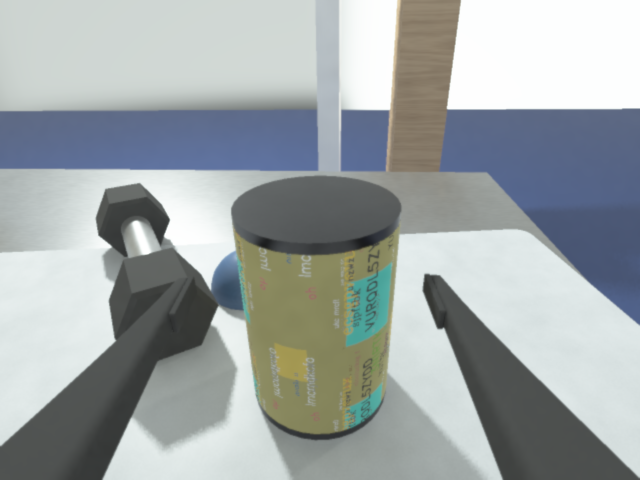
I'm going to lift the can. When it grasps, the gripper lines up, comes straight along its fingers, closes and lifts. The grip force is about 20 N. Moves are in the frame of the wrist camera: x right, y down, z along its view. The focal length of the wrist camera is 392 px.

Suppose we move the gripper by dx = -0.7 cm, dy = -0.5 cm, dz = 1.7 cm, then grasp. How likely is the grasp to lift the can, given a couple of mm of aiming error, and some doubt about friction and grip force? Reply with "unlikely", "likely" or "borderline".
borderline

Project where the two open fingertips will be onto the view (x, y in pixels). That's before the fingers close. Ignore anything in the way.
(192, 269) and (397, 267)

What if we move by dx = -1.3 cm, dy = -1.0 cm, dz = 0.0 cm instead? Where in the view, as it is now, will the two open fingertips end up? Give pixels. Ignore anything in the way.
(164, 259) and (390, 256)

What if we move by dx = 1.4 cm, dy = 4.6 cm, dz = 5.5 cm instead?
(253, 358) and (421, 356)
